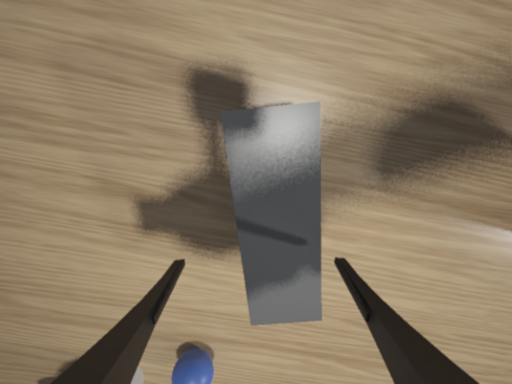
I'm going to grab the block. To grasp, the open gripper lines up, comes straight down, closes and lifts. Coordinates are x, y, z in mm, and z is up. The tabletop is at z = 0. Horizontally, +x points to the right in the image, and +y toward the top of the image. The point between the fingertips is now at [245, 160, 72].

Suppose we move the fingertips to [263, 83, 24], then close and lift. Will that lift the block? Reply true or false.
false

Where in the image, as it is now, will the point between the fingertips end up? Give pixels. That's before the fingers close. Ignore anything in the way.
[277, 298]

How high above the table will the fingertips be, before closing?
24 mm

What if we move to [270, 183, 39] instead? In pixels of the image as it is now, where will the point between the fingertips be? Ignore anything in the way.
[293, 206]

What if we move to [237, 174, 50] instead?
[247, 224]

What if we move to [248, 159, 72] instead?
[263, 262]

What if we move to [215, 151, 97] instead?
[203, 303]
